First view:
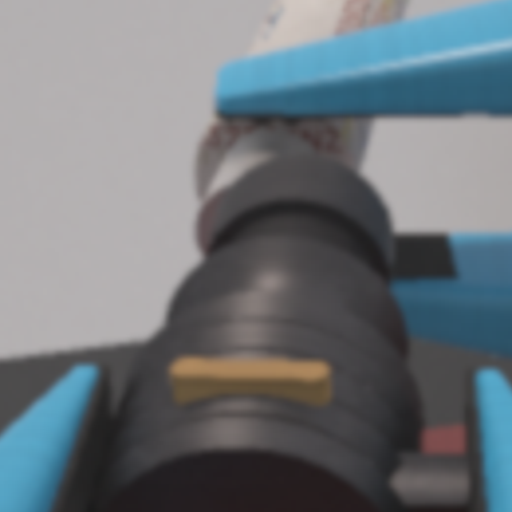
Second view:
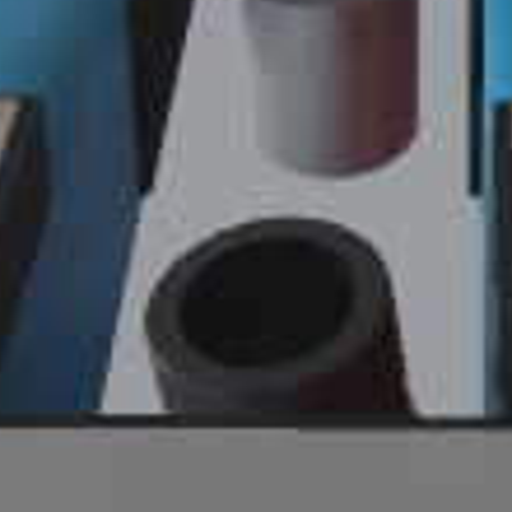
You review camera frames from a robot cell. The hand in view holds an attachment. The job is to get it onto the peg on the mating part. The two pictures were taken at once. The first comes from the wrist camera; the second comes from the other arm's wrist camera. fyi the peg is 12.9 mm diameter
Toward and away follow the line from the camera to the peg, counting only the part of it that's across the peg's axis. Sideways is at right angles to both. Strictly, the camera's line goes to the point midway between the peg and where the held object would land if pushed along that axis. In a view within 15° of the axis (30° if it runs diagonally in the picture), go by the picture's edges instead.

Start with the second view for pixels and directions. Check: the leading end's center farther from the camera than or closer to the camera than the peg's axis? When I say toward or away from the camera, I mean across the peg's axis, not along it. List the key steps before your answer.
The second view: leading end at (267, 300), peg at (335, 118)
The first view: leading end at (304, 234), peg at (251, 235)
Let g be the gap along the axis, d the offset away from the second view's camera, and s the offset to the right in the second view
s ≈ -5.7 mm
In the second view it looks 13.5 mm out along the axis: 0.74 g - 0.67 d - 0.02 s = 13.5
In the first view it looks 5.2 mm across the axis (right is positive): -0.96 d + 0.27 s = 5.2
Solving: g = 11.7 mm, d = -7.0 mm
Answer: closer
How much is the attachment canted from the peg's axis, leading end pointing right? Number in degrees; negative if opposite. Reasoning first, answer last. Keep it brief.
Leading end at (267, 300)
10 mm back along its center line: (287, 392)
If it were straight, that would be at (272, 389)
The difference has a component of 14.5 px right
At about 12.78 px/mm, that's 14.5 / 12.78 = 1.1 mm
Its tail end leans asin(1.1 / 10) = 6° that way, so its leading end points left
Answer: -6
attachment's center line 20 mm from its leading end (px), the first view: (288, 333)
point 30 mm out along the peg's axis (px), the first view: (205, 348)
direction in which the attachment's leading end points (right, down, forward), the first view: [0.01, -0.54, 0.84]
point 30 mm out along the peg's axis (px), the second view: (343, 385)
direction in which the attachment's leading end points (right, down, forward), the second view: [-0.10, -0.85, -0.52]
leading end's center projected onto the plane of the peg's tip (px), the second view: (260, 188)
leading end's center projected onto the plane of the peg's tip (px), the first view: (317, 195)
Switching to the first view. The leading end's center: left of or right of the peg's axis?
right
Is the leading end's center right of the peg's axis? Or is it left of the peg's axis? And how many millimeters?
5.4 mm right
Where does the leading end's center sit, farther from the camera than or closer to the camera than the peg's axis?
closer
